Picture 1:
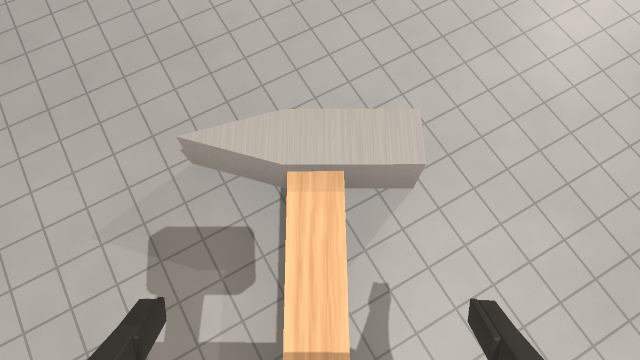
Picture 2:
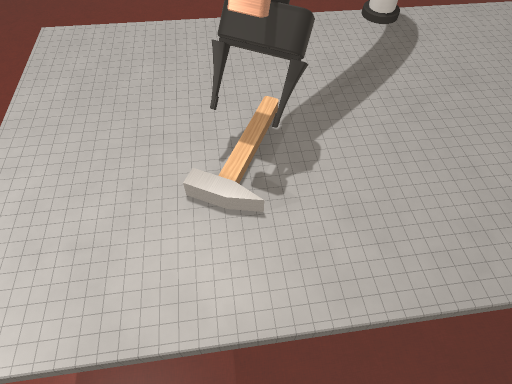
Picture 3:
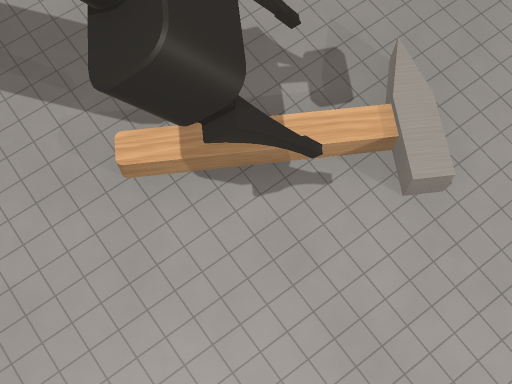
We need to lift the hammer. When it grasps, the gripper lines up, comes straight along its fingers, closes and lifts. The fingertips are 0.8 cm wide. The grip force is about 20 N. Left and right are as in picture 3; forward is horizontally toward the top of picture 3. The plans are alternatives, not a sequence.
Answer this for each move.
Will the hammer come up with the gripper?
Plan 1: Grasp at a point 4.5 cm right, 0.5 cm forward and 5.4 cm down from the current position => No.
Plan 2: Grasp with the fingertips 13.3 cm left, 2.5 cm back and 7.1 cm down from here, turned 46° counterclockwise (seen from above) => No.
